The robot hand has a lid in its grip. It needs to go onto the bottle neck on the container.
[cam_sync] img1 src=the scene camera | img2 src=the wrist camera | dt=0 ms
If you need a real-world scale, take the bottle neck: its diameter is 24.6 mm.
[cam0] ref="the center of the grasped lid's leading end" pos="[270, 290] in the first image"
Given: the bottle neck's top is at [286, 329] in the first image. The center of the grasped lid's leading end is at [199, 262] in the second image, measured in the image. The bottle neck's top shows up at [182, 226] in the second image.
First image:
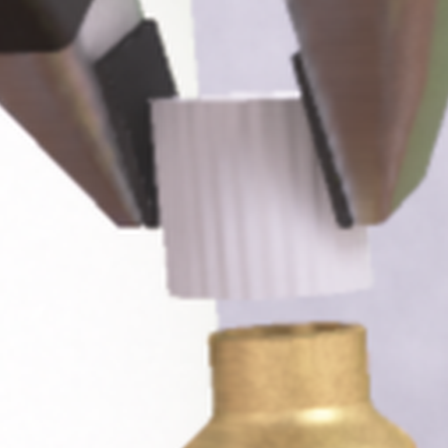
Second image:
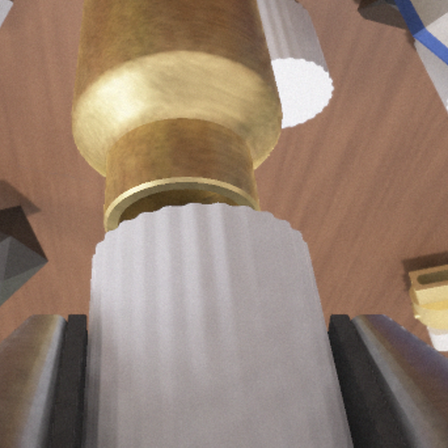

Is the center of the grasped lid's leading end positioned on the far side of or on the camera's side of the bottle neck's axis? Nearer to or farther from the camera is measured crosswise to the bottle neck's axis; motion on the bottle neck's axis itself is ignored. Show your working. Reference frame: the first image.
The first image: leading end at [270, 290], bottle neck at [286, 329]
The second image: leading end at [199, 262], bottle neck at [182, 226]
Let g be the gap along the axis, d the offset away from the first image's camera, and s the offset to the right in the first image
s ≈ -2.0 mm
In the first image it looks 6.2 mm out along the axis: 1.0 g + 0.09 d = 6.2
In the second image it looks 2.2 mm across the axis (right is positive): 0.43 d - 0.91 s = 2.2
Solving: g = 6.1 mm, d = 0.9 mm
Final answer: Far side
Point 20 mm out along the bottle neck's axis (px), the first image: [276, 200]
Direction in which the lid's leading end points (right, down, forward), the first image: [0.04, 0.98, 0.21]
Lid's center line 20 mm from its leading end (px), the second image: [211, 415]
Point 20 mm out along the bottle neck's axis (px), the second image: [191, 363]
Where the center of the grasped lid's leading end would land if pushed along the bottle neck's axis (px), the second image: [196, 226]
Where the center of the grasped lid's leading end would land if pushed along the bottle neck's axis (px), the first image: [273, 329]
